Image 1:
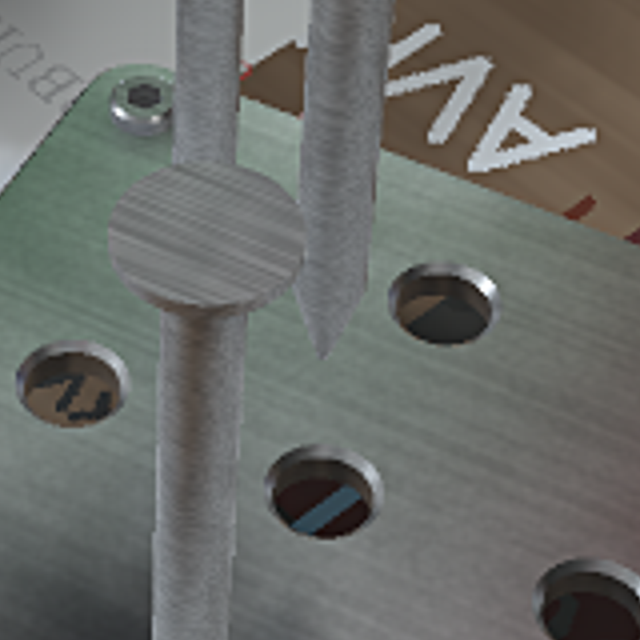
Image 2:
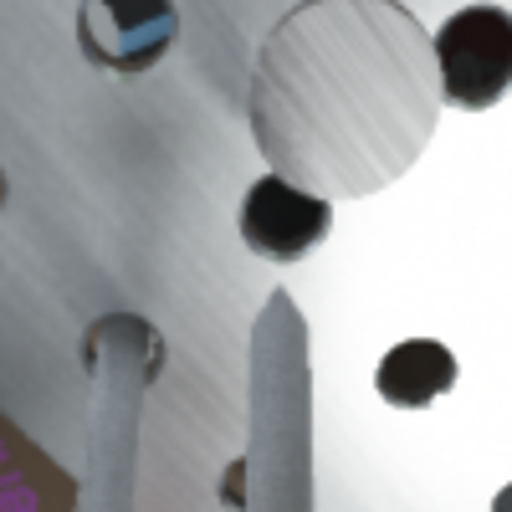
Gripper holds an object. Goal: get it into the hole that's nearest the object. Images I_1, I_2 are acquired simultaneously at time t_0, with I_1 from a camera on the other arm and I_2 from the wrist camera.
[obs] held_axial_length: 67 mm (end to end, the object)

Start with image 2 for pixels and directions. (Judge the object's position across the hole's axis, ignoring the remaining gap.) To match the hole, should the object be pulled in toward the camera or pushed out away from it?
Pushed out
